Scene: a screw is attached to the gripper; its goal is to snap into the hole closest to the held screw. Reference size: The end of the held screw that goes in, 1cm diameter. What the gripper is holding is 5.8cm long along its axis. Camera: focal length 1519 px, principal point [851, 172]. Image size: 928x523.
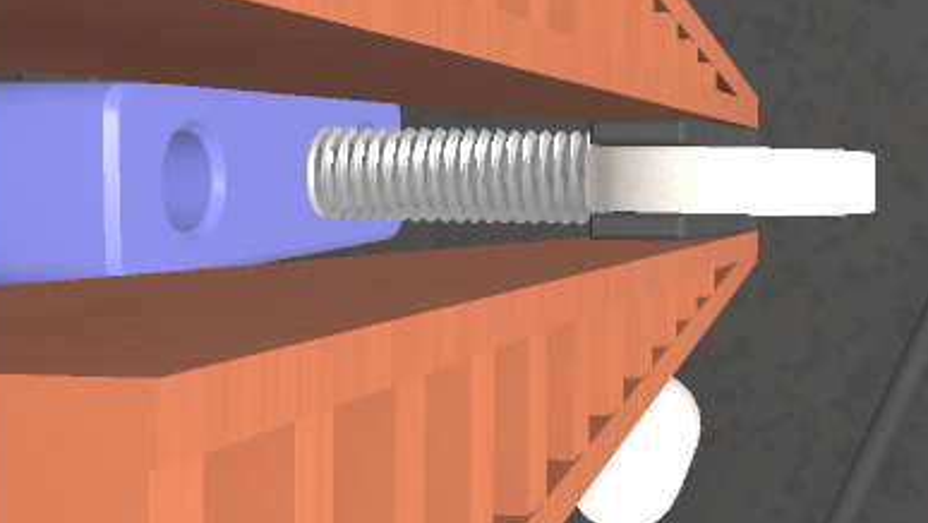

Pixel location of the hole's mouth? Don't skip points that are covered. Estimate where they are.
[194, 181]
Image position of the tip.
[323, 173]
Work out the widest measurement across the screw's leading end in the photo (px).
91 px
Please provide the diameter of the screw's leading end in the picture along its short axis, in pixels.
38 px
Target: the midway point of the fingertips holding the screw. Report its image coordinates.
[717, 179]
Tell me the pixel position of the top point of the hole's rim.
[194, 129]
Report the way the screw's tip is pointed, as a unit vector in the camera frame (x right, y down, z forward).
[-1.00, -0.02, 0.07]
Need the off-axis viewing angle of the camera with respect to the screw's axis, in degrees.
67°
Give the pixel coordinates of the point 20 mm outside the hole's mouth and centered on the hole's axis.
[374, 181]
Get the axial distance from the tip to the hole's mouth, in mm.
15.1 mm
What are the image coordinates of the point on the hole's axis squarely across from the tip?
[330, 181]
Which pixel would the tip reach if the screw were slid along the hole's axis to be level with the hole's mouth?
[187, 173]
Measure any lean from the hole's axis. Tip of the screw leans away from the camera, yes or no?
No
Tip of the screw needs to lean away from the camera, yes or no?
Yes
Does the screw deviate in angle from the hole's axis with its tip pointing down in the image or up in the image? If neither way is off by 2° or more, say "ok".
ok
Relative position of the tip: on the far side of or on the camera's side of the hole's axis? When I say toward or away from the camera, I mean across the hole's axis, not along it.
Camera's side
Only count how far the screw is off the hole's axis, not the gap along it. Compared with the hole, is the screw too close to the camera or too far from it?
Too close
